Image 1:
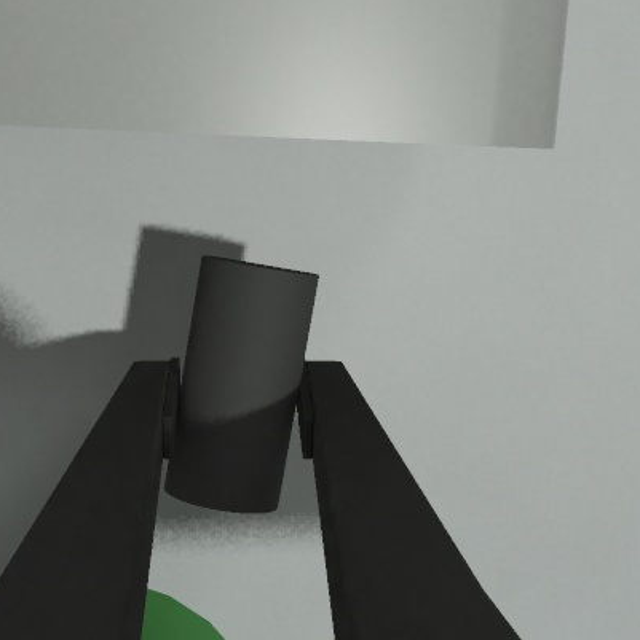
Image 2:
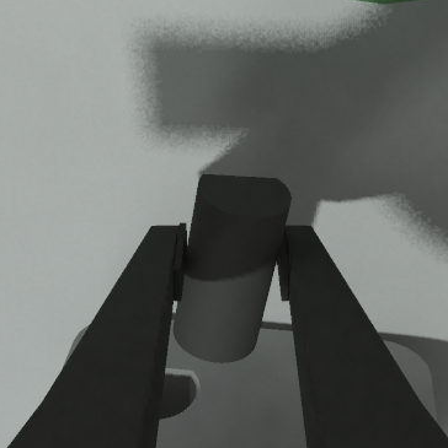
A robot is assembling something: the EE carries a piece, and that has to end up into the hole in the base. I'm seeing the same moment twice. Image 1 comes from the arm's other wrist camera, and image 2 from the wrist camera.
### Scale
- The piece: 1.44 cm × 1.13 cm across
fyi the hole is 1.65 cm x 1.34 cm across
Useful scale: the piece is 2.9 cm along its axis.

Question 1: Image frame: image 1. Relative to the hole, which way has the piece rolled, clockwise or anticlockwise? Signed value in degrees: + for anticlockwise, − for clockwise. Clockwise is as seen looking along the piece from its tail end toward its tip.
+15
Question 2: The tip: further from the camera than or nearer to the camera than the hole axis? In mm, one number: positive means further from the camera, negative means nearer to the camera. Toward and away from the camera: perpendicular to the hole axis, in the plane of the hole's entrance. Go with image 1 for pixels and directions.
-5
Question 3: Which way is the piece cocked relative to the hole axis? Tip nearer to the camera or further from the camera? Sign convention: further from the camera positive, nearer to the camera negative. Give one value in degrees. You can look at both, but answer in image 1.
+5
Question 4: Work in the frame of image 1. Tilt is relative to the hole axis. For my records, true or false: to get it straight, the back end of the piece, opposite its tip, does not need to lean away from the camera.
False
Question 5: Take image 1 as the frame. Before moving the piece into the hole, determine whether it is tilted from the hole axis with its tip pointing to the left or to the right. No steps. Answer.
Right
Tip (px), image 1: (260, 265)
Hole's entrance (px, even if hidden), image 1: (357, 138)
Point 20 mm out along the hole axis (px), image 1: (347, 301)
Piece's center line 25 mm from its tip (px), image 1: (226, 464)
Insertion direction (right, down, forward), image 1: [0.04, -0.97, -0.22]
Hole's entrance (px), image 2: (151, 386)
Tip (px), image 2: (215, 333)
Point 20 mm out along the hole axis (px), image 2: (151, 296)
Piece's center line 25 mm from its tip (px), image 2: (240, 213)
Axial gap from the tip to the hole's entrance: 15 mm
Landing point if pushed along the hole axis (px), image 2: (212, 403)
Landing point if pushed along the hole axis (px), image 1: (266, 134)
